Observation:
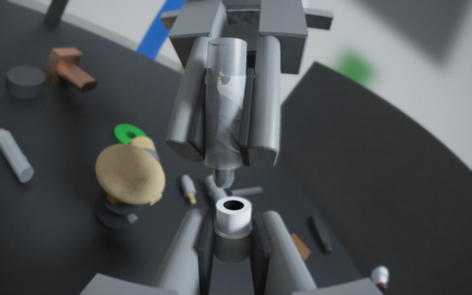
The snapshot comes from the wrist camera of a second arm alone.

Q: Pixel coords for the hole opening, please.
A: (233, 205)

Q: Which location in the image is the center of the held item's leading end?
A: (223, 185)

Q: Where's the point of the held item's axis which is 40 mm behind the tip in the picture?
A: (226, 71)

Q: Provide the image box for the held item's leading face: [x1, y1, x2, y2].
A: [216, 182, 230, 188]

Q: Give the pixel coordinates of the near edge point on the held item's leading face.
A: (222, 188)

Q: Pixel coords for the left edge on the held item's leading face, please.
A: (216, 185)

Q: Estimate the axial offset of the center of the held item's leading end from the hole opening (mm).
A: 8 mm

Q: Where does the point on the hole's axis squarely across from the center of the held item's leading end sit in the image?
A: (234, 186)

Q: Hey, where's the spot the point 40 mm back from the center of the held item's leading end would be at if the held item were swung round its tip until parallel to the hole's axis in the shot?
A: (226, 71)

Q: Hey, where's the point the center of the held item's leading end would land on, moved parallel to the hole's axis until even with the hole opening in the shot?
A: (222, 203)
